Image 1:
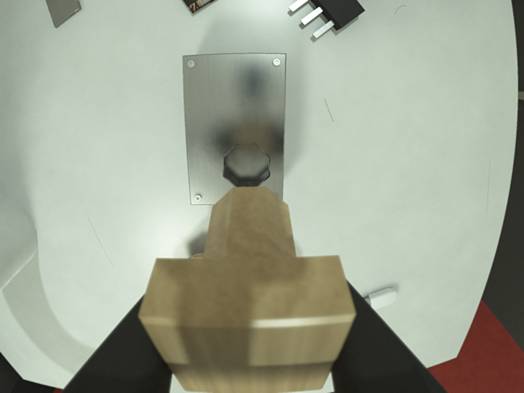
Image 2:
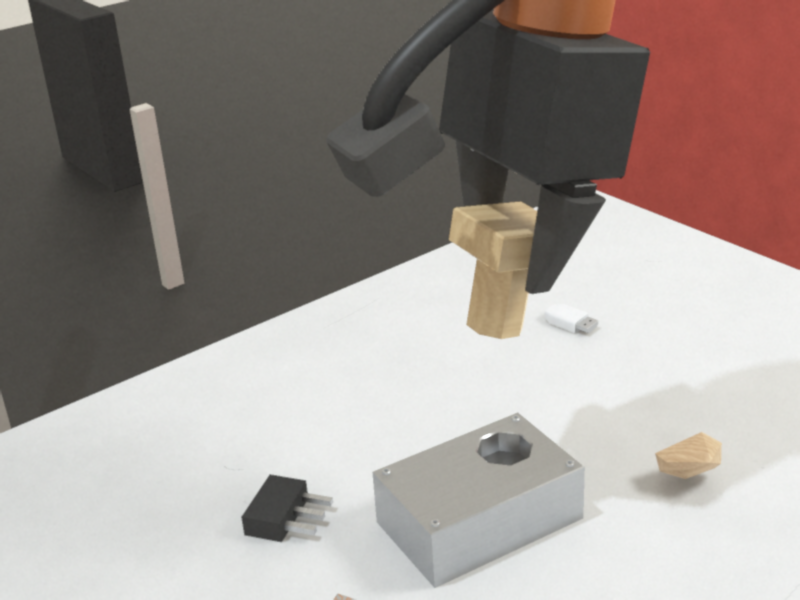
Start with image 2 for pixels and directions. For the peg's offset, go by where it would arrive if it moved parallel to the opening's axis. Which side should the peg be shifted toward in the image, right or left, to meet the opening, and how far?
Right, 3.9 mm
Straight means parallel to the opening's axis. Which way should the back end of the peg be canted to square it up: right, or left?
It should be canted left.
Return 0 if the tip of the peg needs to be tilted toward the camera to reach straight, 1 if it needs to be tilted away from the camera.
1
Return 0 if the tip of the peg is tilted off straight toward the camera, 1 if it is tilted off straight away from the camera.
0
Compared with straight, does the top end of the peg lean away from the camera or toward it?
away
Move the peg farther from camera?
No
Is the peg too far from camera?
Yes
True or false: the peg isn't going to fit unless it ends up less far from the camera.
True
